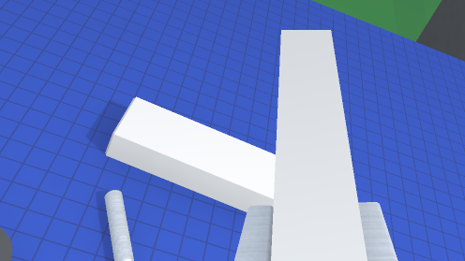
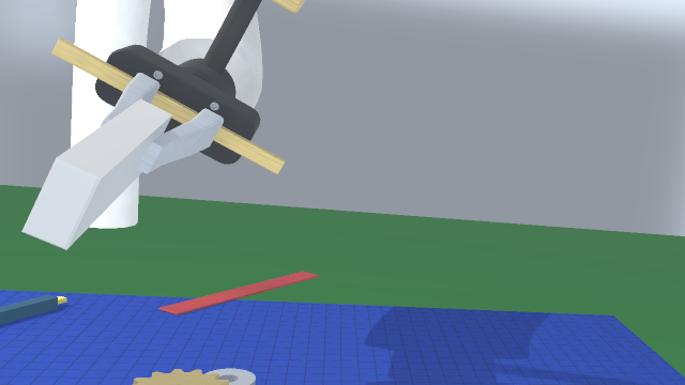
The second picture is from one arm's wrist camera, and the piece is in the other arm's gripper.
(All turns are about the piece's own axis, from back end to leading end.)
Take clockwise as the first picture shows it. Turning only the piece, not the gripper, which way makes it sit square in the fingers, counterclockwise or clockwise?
Counterclockwise

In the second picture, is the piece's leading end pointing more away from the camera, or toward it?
Toward

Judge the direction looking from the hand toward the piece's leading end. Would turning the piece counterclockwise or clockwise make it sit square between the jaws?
Counterclockwise

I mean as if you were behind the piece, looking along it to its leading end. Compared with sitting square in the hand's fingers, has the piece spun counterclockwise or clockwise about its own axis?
Clockwise
